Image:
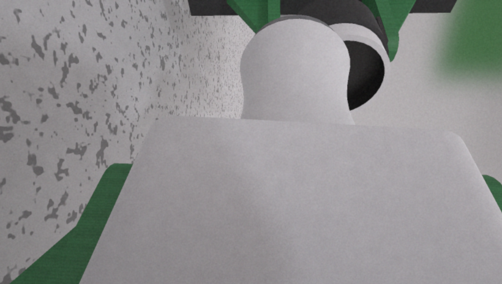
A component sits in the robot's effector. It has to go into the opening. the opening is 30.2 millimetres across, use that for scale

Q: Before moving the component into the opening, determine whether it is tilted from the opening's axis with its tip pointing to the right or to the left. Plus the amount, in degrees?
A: 2 degrees right
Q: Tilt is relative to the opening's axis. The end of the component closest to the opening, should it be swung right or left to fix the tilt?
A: It should be swung left.
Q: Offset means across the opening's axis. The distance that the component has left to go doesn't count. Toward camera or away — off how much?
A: 14.9 mm toward the camera.
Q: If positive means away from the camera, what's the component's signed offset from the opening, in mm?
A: -14.9 mm
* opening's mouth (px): (338, 81)
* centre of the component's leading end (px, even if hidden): (293, 60)
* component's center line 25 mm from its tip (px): (294, 113)
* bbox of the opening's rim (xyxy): [295, 40, 384, 113]
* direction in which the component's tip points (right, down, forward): [0.08, -0.74, 0.66]
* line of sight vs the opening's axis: 37 degrees
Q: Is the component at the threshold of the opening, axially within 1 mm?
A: no
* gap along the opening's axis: 4.4 mm
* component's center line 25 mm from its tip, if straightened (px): (298, 113)
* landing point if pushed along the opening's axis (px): (292, 53)
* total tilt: 2 degrees
